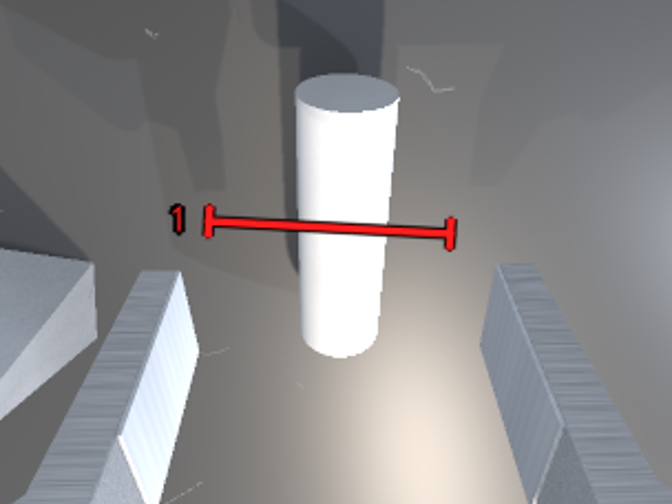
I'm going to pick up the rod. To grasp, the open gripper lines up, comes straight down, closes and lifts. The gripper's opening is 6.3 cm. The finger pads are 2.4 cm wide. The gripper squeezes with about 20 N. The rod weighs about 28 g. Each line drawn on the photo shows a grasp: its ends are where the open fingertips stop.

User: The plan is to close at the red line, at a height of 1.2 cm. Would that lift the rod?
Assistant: Yes.
